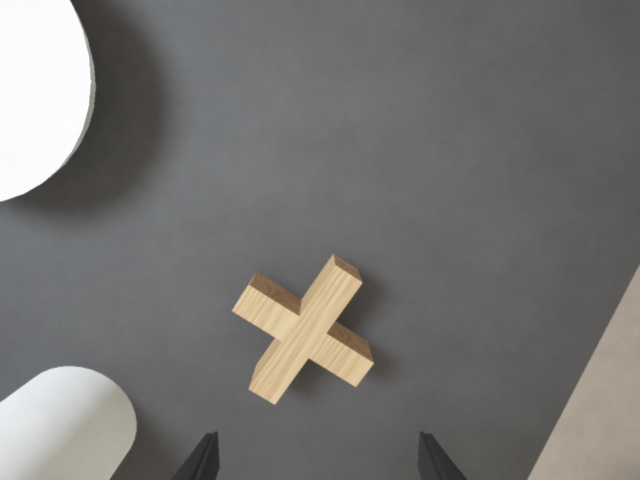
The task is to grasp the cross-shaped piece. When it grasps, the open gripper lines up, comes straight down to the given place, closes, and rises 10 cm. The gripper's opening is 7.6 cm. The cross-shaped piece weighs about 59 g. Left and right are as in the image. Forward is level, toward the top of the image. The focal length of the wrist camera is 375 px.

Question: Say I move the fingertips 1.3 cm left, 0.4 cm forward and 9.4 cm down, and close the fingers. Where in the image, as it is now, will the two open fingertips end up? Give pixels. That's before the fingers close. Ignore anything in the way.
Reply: (237, 332) and (358, 332)

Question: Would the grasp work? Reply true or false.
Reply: true

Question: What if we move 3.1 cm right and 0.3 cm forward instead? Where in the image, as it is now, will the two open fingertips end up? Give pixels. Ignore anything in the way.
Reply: (300, 441) and (500, 441)

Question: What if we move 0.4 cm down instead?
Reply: (221, 441) and (415, 441)
